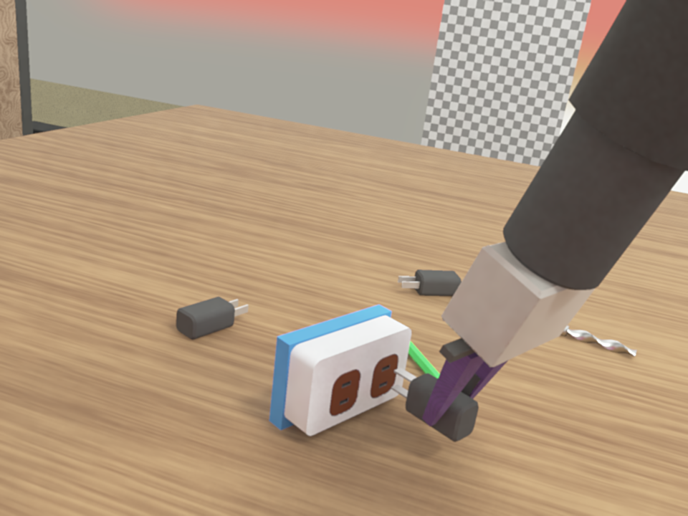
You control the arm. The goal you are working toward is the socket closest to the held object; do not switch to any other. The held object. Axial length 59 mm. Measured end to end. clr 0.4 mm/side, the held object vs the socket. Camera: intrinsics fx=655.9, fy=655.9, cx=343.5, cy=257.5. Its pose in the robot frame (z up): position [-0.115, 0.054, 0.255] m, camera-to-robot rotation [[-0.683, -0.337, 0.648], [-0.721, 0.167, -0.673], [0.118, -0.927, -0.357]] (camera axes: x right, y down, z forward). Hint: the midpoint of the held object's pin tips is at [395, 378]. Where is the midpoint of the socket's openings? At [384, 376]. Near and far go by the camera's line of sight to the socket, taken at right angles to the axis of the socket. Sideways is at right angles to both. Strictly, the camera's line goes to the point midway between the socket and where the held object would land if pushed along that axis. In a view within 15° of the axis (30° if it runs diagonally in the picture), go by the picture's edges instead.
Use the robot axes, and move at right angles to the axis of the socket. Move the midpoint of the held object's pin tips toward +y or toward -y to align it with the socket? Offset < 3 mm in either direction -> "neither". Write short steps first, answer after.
Move toward the bottom of the picture ≈ 2.7 mm, along [0.00, 0.60, -0.80]
Move away from the viewer ≈ 0.6 mm, along [0.00, -0.80, -0.60]
y: 2.7 × 0.6 + 0.6 × -0.8 = 1.1 mm
Final answer: neither

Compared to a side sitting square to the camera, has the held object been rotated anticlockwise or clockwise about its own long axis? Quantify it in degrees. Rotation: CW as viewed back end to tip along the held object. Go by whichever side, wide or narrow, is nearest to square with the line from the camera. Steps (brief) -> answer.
Across its tip, its midline runs from [393, 387] to [397, 368]
Square to the camera, that would run from [389, 387] to [401, 368]
So it's rolled about 36° anticlockwise
Final answer: anticlockwise, 36°

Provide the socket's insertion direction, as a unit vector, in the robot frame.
[1.00, 0.00, 0.00]

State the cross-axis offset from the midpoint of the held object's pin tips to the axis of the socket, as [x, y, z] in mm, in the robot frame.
[0.0, 1.1, -2.6]

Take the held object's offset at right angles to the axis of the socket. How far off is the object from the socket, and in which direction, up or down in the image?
2.7 mm up

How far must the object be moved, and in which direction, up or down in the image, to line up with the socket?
2.7 mm down
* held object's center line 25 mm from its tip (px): [424, 396]
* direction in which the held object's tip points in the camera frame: [-0.68, -0.34, 0.65]
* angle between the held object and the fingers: 71°
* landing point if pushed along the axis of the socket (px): [386, 372]
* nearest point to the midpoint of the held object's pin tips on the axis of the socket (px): [393, 382]
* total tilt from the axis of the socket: 0°
